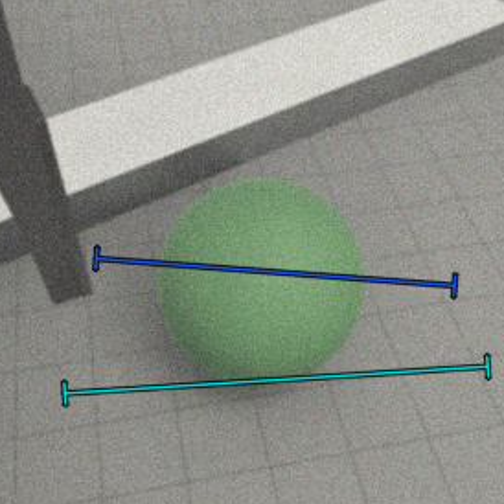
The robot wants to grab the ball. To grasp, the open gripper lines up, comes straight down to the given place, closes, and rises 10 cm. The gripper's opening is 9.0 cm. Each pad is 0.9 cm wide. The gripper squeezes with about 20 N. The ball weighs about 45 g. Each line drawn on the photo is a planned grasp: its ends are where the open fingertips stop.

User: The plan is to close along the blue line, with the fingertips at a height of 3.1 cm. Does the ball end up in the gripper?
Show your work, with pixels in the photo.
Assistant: Open fingertips: (96, 258) and (454, 285)
Way in: clear.
The fingers overlap it by 2.2 cm from their tips.
Width at the pads: 5.0 cm
Once gripped, the pads press on it about 10° from head-on.
Weight: about 45 g
Center of mass: (260, 282), 0.1 cm horizontally from the middle of where it's gripped
The pads can hold that.
Answer: Yes
